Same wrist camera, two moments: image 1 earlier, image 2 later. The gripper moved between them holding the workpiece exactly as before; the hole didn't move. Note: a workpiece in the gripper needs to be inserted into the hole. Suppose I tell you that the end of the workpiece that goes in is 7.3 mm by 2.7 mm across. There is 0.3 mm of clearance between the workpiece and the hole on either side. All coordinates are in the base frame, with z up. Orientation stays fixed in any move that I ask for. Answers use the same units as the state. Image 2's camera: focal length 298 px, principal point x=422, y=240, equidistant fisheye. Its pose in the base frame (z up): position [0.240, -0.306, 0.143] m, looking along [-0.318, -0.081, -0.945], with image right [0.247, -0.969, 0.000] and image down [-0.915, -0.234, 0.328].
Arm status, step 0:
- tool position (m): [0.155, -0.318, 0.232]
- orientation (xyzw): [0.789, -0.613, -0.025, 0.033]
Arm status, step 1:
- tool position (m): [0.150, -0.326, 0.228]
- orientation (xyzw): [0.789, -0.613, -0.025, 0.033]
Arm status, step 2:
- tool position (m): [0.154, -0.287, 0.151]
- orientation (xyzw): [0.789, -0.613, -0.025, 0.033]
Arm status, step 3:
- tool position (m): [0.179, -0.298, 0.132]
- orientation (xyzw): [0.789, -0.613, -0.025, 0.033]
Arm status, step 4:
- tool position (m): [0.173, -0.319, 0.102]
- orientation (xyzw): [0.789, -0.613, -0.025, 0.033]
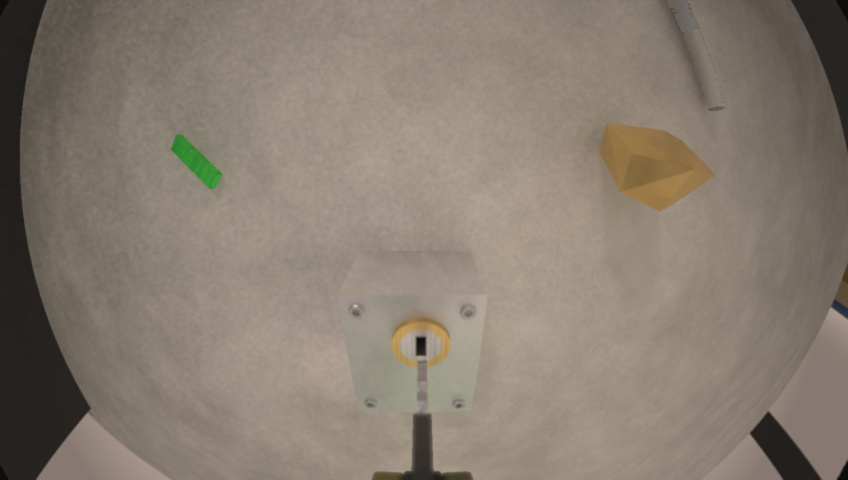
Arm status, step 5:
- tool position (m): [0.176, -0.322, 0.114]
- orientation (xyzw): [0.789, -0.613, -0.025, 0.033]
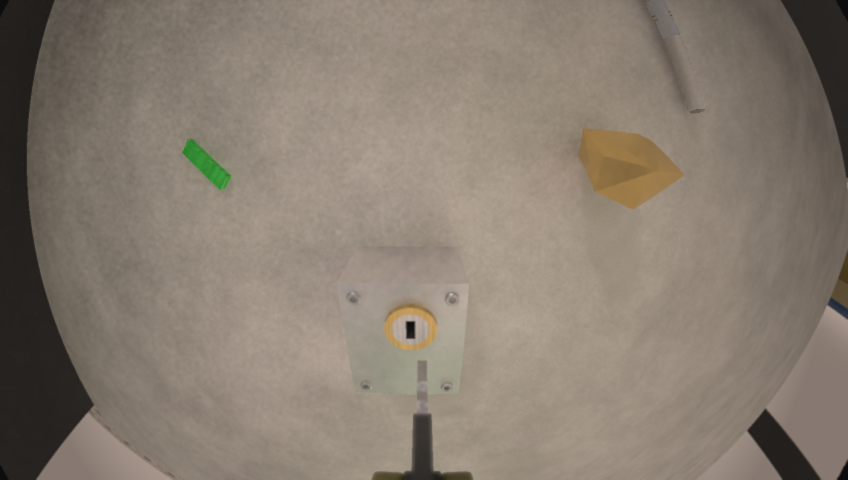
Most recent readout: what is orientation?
[0.789, -0.613, -0.025, 0.033]
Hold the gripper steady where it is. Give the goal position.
[0.176, -0.322, 0.114]
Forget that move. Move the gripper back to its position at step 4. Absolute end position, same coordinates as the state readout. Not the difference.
[0.173, -0.319, 0.102]
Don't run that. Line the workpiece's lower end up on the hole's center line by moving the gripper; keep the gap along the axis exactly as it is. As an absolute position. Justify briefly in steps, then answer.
Now at [0.176, -0.322, 0.114]
Move by [-0.001, 0.004, 0.000]
x: 0.176 - 0.001 = 0.175
y: -0.322 + 0.004 = -0.318
z: 0.114 + 0.000 = 0.114
So: [0.175, -0.318, 0.114]
